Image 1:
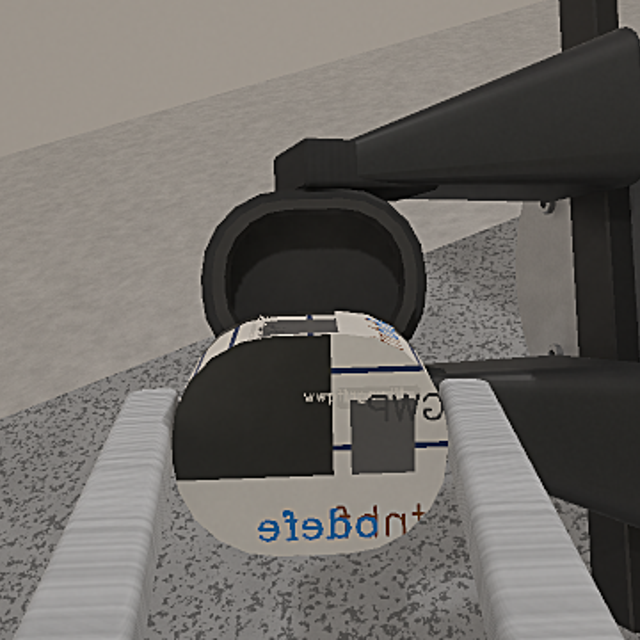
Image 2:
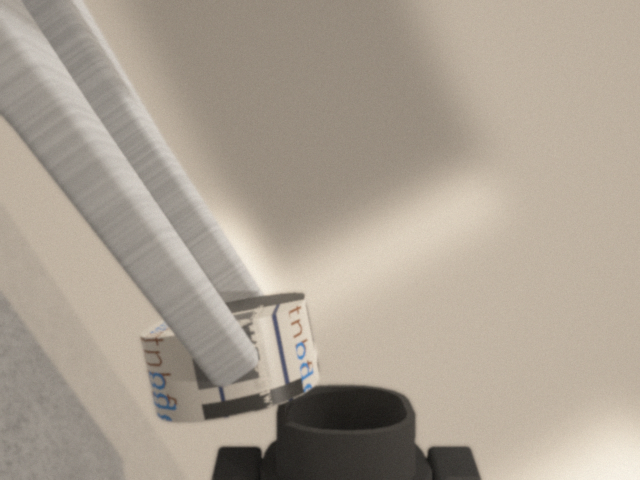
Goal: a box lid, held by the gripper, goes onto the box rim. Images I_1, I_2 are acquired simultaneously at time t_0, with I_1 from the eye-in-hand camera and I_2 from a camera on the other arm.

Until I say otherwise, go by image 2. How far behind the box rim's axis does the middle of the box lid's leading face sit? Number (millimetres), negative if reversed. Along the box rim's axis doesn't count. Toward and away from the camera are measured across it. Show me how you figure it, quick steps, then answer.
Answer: Leading end at [242, 388], box rim at [344, 406]
Gap along the axis ≈ 2.9 mm
Pushed straight on, it lands at [242, 404]
Its miss has a component of 3.2 px away from the viewer
Scale that way ≈ 1.53 px/mm
Offset = 3.2 / 1.53 = 2.1 mm
=> 2.1
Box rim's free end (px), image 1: [315, 280]
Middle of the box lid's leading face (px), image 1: [309, 410]
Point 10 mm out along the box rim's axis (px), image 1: [315, 278]
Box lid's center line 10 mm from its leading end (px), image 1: [310, 434]
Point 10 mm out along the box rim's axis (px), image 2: [345, 352]
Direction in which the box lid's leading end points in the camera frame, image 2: [0.19, 0.98, 0.04]
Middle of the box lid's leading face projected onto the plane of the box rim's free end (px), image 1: [309, 408]
